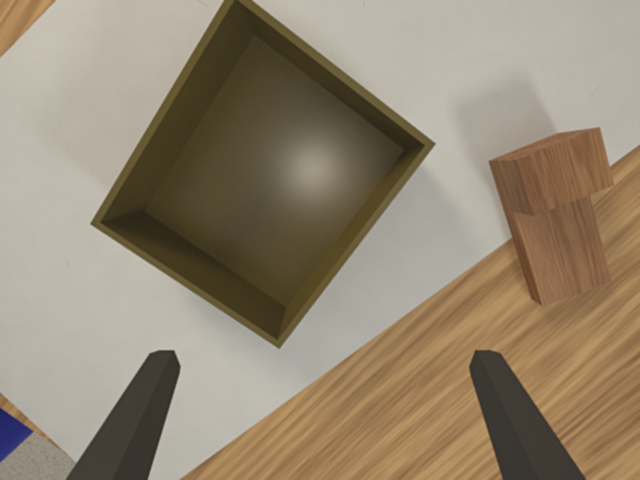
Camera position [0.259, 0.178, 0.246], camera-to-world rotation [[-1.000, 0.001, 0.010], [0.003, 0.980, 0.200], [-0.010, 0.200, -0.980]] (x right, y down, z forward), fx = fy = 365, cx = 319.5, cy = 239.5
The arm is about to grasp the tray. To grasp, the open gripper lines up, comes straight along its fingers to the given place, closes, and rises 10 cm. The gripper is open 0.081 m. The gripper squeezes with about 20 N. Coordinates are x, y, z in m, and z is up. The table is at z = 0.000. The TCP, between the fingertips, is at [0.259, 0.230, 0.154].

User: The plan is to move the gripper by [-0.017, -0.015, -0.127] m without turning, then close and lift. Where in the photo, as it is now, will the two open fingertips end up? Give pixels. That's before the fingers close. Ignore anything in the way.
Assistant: [285, 228] and [418, 228]

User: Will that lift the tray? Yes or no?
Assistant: Yes

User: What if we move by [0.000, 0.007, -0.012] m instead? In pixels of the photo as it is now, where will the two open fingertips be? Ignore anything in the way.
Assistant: [194, 359] and [455, 359]

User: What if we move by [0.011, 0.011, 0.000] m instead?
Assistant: [143, 395] and [430, 395]

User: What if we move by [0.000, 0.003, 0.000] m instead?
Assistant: [179, 369] and [471, 369]

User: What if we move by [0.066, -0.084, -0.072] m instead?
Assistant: [73, 90] and [263, 89]
